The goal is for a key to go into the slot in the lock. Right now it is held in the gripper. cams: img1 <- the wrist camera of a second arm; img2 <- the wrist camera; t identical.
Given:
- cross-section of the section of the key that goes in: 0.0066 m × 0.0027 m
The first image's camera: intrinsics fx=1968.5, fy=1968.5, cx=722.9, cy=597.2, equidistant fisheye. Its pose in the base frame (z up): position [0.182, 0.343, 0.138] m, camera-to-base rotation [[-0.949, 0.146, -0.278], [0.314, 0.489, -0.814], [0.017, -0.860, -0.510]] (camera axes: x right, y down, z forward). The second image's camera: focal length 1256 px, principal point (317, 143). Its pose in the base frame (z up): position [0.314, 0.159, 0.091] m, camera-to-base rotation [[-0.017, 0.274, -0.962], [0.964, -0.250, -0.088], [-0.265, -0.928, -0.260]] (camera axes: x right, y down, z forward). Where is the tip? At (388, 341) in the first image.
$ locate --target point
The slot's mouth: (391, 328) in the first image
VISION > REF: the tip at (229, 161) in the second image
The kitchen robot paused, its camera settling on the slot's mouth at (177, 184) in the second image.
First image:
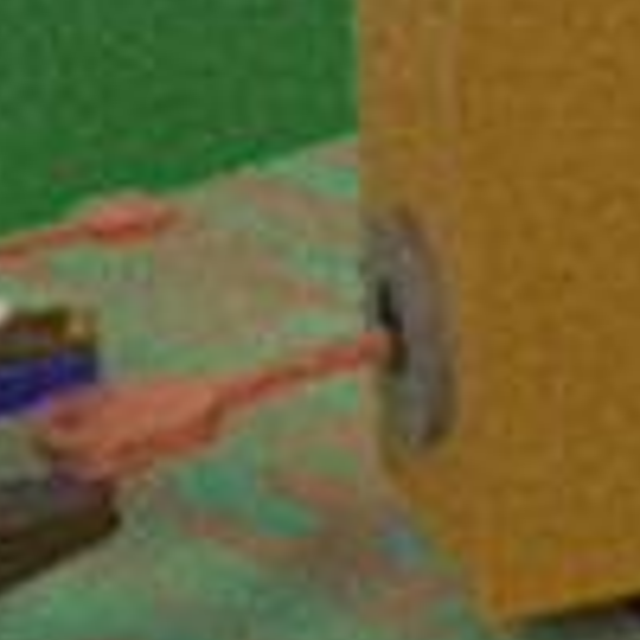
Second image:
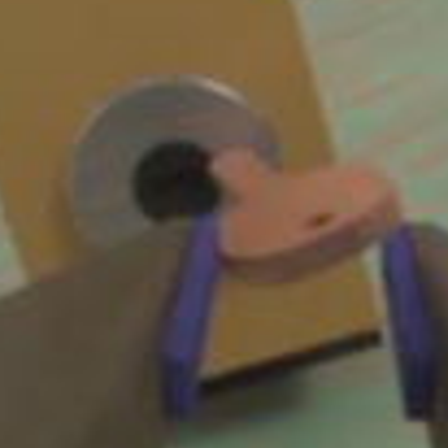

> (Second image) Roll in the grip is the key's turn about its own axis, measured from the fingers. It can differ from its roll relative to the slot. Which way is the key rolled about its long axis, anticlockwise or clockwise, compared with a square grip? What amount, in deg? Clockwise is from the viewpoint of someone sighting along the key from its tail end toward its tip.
21° anticlockwise
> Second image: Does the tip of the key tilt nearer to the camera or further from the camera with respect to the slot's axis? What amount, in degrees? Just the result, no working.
3° further
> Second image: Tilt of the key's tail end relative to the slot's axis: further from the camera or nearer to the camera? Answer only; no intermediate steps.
nearer
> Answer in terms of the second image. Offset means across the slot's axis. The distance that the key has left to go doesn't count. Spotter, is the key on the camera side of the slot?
Yes
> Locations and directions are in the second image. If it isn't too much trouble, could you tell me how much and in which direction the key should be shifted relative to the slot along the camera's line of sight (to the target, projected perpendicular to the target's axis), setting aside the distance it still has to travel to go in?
3.9 mm away from the camera
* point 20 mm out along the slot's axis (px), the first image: (230, 355)
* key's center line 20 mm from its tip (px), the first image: (235, 387)
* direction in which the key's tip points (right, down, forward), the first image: [0.79, -0.31, 0.53]
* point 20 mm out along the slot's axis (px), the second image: (174, 230)
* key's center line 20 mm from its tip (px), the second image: (271, 194)
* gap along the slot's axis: 2.4 mm
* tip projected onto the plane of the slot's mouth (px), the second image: (229, 157)
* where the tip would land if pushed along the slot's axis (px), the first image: (408, 338)
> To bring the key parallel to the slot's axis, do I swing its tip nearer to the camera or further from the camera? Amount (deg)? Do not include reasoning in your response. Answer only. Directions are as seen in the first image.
12° nearer
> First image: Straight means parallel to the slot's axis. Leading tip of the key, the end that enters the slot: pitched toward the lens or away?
Away
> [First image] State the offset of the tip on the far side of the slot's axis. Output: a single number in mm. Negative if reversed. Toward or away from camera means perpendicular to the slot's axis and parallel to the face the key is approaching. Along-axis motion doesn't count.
-7.9
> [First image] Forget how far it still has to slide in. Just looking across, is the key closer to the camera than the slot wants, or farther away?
closer
